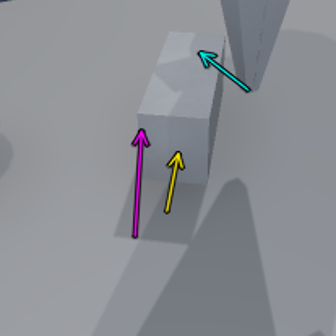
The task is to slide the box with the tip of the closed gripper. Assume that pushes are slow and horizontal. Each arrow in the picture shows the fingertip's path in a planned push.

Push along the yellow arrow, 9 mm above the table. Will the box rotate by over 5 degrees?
No

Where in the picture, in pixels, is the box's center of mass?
[186, 101]

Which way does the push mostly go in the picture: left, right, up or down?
up
